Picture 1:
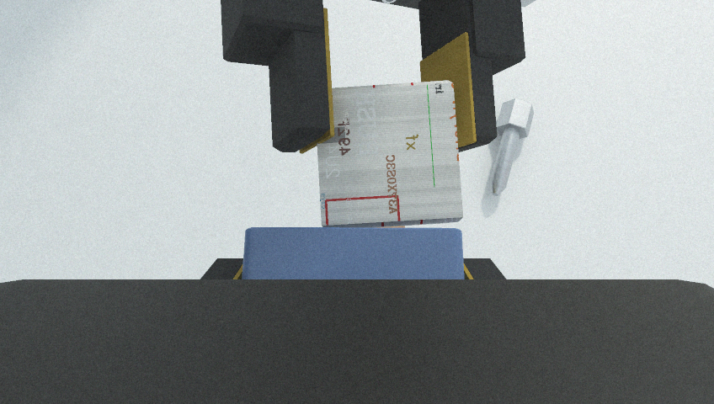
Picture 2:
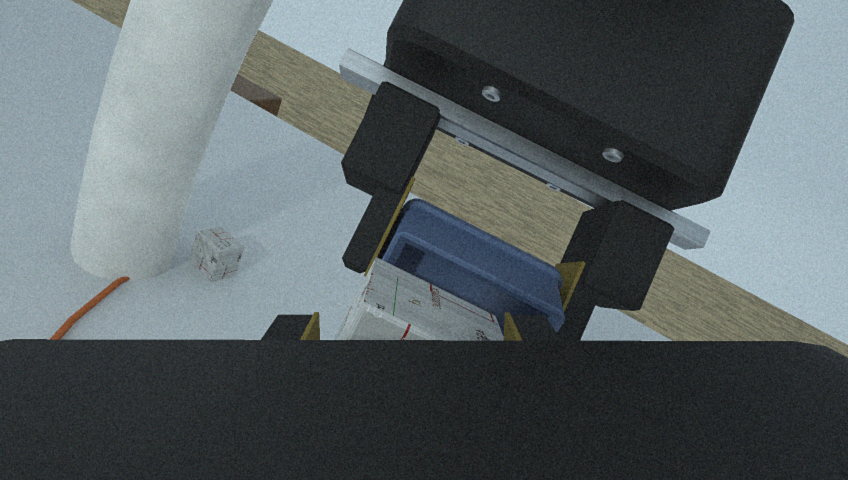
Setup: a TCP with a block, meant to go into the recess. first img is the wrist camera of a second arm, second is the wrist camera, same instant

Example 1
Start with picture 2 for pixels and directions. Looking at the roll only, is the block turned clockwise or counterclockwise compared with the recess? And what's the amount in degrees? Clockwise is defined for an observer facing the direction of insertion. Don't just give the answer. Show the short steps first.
Across its leading end, its midline runs from [356, 302] to [466, 355]
Matched to the recess, that would run from [356, 303] to [467, 354]
So it's rolled about 1° clockwise
Final answer: Clockwise, 1°
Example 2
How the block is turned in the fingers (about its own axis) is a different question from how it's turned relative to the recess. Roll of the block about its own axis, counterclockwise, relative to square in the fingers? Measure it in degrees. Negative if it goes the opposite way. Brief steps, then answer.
Across its leading end, its midline runs from [356, 302] to [466, 355]
Square in the fingers, that would run from [350, 328] to [474, 329]
So it's rolled about 27° clockwise
Final answer: -27
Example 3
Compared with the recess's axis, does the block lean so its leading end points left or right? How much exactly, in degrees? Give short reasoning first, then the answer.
Leading end at [412, 329]
10 mm back along its center line: [412, 345]
If it were straight, that would be at [406, 351]
The difference has a component of 4.8 px right
At about 4.36 px/mm, that's 4.8 / 4.36 = 1.1 mm
Its tail end leans asin(1.1 / 10) = 6° that way, so its leading end points left
Final answer: Left, 6°
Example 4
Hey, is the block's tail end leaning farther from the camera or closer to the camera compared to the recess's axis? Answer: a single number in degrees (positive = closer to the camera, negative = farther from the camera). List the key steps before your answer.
If it were straight, the block would be seen about 32° from end-on
It's seen about 22° from end-on
Its tail end leans 32 - 22 = 10° closer to the camera, so its leading end points farther from the camera
Final answer: 10
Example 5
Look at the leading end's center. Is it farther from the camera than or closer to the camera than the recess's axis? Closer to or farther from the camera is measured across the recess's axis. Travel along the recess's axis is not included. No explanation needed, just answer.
Closer
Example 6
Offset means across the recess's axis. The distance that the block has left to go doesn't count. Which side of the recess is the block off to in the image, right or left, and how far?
Left, 8.8 mm
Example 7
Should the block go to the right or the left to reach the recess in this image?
The right
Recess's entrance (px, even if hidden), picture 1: [354, 242]
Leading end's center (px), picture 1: [389, 226]
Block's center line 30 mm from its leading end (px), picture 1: [382, 111]
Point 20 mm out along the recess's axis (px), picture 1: [355, 167]
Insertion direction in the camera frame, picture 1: [-0.01, 0.97, -0.25]
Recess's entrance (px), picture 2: [447, 333]
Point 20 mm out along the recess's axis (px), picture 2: [439, 381]
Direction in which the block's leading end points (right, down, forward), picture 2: [-0.01, -0.23, 0.97]
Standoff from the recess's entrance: 4.4 mm
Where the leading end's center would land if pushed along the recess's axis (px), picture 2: [415, 320]
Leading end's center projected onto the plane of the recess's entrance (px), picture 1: [390, 243]
